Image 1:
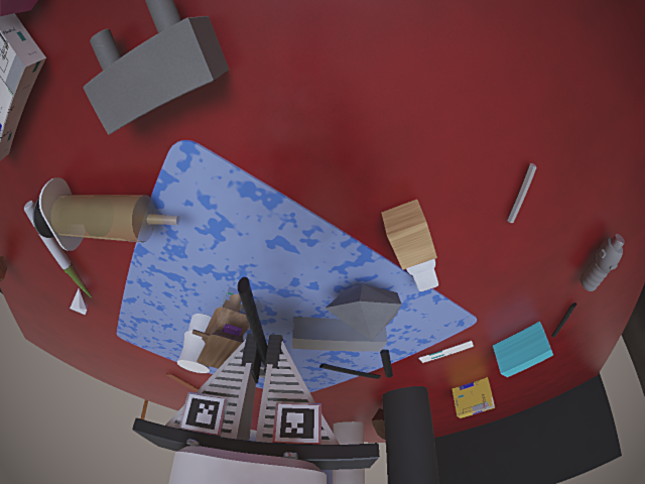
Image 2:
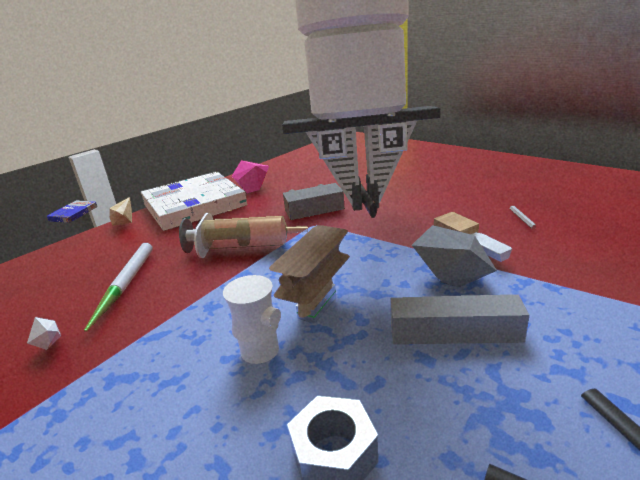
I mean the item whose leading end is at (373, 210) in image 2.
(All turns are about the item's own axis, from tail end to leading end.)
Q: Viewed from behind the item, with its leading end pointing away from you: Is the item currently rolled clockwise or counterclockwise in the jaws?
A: Counterclockwise
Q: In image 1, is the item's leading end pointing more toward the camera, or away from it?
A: Away
